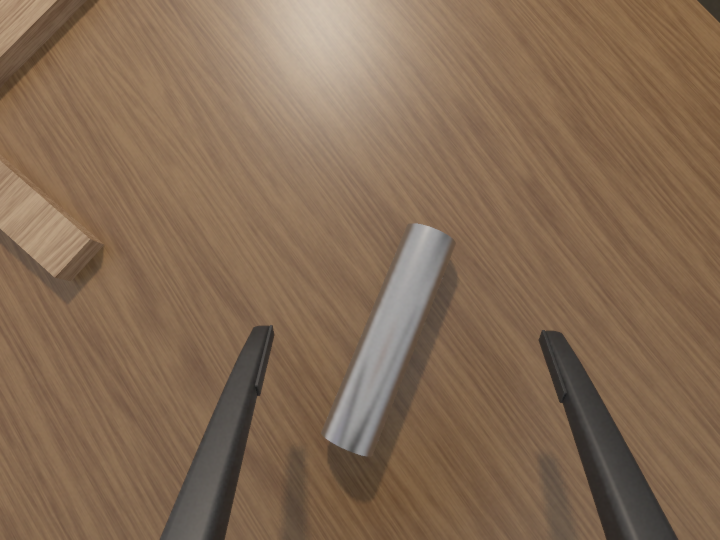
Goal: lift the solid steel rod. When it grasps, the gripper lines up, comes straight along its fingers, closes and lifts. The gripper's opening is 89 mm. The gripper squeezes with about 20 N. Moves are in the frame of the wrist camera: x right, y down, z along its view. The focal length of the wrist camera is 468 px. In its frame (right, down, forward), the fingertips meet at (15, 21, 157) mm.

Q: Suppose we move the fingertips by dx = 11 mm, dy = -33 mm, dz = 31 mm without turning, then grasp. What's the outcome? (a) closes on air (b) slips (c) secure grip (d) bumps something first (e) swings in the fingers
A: b

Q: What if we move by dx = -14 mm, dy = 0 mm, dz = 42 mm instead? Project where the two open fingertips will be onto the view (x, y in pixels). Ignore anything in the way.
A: (258, 317) and (467, 320)

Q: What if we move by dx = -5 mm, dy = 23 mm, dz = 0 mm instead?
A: (257, 398) and (523, 404)
